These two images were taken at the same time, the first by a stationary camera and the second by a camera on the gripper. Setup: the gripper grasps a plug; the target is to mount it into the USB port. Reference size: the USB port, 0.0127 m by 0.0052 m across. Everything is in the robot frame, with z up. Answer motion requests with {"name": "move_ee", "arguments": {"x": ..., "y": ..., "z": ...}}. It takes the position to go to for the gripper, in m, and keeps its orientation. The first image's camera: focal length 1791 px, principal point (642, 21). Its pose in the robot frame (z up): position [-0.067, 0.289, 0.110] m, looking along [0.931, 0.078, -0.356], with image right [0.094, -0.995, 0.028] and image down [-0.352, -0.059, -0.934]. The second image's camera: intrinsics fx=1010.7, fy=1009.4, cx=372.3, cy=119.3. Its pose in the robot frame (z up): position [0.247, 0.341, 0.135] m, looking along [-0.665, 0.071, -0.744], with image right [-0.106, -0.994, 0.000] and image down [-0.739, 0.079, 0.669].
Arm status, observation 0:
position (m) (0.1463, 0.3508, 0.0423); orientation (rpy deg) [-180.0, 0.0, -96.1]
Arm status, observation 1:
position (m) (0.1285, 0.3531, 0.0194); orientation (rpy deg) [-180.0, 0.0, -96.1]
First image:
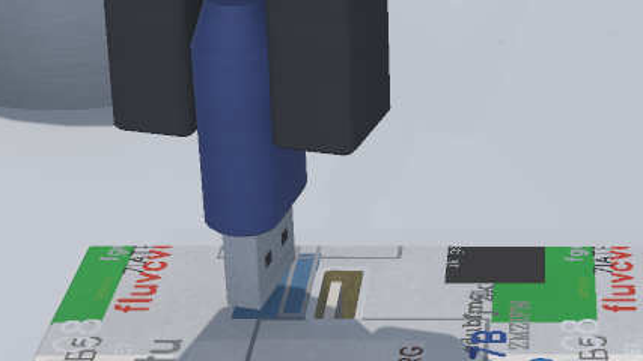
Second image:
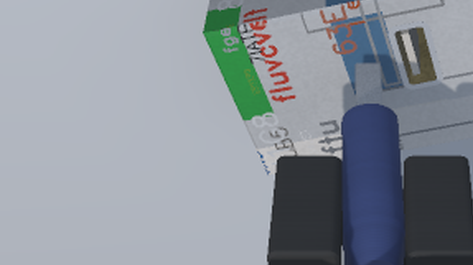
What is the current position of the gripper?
(0.1285, 0.3531, 0.0194)
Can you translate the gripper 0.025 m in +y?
{"name": "move_ee", "arguments": {"x": 0.1285, "y": 0.3781, "z": 0.0194}}
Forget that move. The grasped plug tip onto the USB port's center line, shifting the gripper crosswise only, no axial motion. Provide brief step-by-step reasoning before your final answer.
Now at (0.1285, 0.3531, 0.0194)
Move by (0.0036, -0.0091, 0.0000)
x: 0.1285 + 0.0036 = 0.1321
y: 0.3531 - 0.0091 = 0.3440
z: 0.0194 + 0.0000 = 0.0194
Answer: {"name": "move_ee", "arguments": {"x": 0.1321, "y": 0.3440, "z": 0.0194}}
